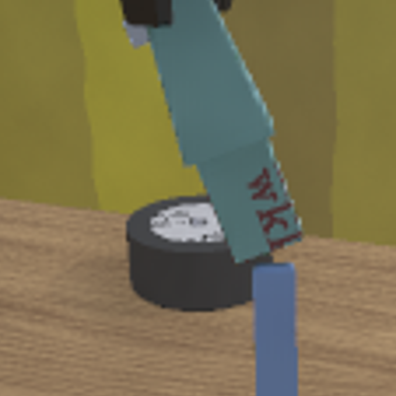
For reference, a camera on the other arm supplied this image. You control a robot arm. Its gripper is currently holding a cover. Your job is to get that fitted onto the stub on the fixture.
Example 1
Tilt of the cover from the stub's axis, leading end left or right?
Right

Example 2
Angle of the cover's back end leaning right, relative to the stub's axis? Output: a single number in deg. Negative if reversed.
-19

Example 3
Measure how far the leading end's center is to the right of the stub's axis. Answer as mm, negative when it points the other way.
-1.0

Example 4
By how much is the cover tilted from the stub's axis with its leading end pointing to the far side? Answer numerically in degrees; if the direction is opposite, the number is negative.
-2

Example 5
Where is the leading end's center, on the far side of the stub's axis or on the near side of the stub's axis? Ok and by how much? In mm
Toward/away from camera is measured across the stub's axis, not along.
Can't tell exactly from this view: somewhere between 2.0 mm to the near side and 8.0 mm to the far side. I'd look again from closer, or from another side.

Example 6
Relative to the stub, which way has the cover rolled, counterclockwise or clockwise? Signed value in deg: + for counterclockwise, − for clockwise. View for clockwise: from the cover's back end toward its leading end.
-1

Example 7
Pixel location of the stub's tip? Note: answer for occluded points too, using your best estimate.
[273, 264]

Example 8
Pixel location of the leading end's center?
[268, 245]

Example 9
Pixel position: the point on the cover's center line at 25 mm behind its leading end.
[225, 132]

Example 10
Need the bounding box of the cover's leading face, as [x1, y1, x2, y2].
[234, 226, 304, 265]

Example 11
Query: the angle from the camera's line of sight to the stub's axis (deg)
72°

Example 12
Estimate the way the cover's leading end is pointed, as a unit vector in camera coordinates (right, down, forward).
[0.33, 0.85, 0.42]

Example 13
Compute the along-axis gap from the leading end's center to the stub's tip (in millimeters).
3.3 mm

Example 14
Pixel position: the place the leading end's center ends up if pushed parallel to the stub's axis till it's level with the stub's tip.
[269, 260]
